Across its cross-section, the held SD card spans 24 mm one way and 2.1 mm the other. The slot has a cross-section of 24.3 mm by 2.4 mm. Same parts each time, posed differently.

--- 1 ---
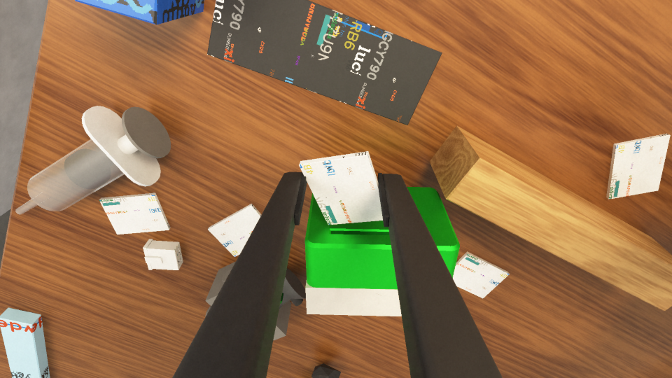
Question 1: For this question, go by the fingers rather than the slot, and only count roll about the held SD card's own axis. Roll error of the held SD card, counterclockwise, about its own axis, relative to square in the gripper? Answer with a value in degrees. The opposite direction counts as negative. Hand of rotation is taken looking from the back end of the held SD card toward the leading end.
-8
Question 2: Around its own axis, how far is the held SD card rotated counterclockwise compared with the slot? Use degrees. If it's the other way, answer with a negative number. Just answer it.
-10
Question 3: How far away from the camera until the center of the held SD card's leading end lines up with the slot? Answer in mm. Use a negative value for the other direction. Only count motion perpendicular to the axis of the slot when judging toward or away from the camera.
-1.3
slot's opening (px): (362, 231)
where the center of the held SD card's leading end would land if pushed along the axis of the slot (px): (357, 229)

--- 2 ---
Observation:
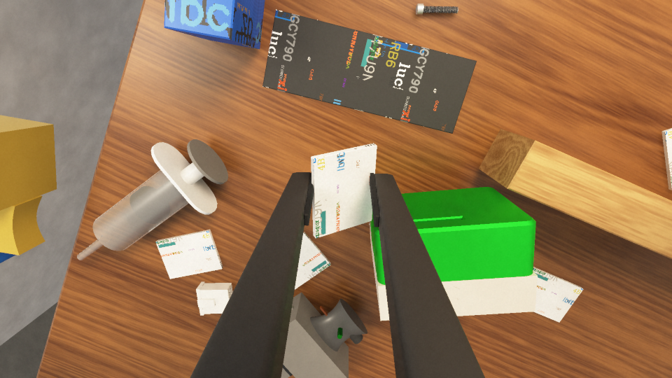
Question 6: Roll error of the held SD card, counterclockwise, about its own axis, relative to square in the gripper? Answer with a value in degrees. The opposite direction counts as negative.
+29
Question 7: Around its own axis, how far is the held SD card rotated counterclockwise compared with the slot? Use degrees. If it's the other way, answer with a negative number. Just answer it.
+29
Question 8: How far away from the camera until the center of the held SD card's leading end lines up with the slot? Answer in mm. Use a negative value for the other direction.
+5.9
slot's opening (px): (430, 220)
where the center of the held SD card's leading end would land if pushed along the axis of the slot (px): (343, 230)

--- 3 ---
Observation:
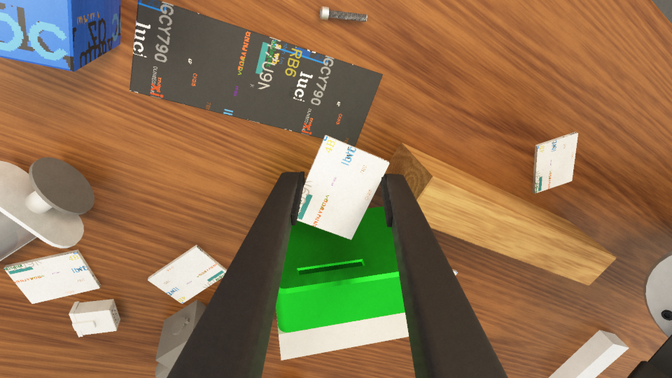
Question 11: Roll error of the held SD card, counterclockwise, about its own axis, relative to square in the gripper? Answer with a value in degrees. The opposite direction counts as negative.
+6
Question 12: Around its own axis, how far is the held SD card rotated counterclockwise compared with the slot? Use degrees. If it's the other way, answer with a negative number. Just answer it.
-10
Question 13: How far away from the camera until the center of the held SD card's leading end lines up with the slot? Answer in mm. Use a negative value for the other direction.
-4.1
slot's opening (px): (331, 266)
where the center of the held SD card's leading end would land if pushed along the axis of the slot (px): (321, 259)

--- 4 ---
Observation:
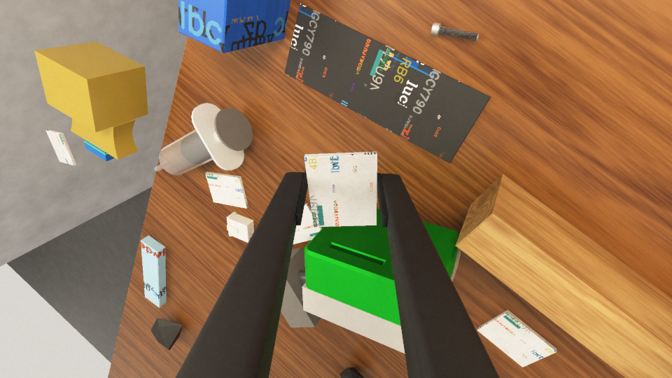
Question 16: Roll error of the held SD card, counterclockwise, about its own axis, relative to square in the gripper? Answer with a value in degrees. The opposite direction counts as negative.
0
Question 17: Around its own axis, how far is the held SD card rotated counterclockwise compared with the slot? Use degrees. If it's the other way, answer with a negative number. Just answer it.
+26
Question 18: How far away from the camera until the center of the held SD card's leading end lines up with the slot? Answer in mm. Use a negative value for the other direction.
+4.7
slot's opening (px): (356, 253)
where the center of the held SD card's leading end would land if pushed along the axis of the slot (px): (344, 260)

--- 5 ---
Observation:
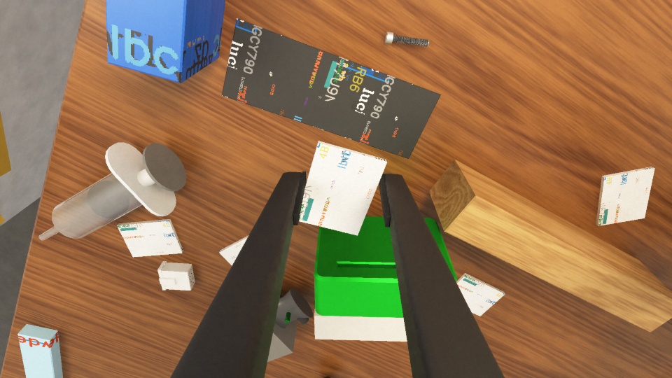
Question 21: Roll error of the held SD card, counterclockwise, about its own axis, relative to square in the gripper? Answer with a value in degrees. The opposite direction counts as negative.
+1
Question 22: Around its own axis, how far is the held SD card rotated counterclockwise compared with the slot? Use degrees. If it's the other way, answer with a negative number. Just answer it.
+1
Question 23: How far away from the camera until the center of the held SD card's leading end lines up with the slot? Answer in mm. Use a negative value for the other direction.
+6.3
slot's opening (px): (366, 264)
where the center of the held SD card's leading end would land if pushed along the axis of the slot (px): (327, 273)

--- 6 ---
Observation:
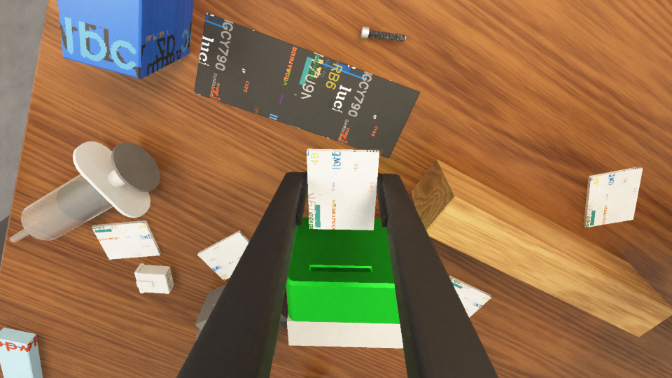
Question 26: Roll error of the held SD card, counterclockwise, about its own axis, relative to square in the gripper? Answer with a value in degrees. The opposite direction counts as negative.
0
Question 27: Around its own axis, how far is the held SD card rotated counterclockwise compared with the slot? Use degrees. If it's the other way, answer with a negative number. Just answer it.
0
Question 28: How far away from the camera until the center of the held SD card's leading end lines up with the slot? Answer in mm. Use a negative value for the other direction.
0.0
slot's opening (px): (340, 268)
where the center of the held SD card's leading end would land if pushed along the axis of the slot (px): (340, 268)

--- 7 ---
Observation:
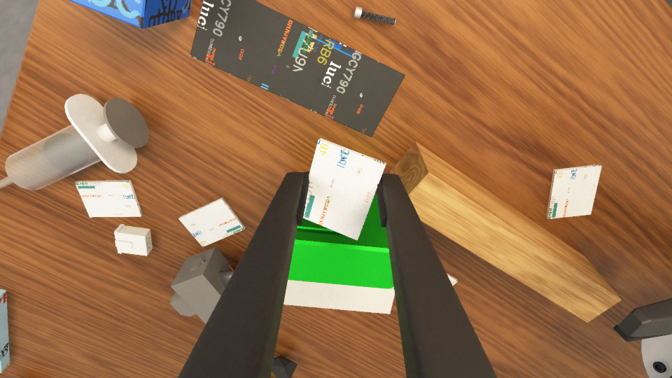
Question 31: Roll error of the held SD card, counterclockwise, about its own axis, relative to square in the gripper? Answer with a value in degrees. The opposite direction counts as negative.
-16
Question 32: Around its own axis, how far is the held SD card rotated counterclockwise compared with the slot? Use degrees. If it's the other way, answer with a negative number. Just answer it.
-16
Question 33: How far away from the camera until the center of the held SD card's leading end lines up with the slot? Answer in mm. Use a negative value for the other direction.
+15.3
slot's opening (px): (317, 230)
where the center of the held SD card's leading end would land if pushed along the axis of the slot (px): (325, 254)

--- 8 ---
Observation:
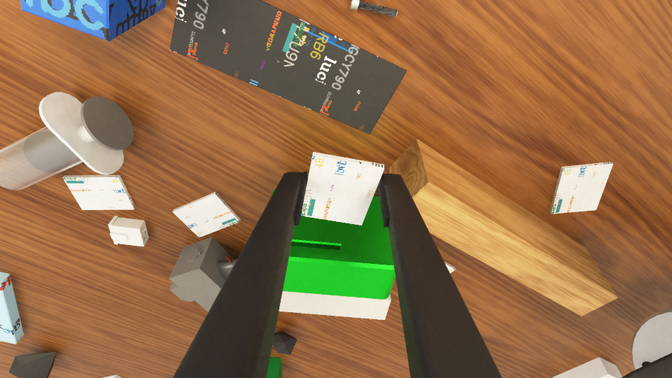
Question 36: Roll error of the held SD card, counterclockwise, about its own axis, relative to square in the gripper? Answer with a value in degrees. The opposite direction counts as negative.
-2
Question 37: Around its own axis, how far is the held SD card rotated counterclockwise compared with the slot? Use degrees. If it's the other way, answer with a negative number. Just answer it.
0
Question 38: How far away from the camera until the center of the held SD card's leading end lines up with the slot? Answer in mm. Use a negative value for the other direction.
0.0
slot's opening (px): (311, 244)
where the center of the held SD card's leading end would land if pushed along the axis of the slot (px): (328, 245)
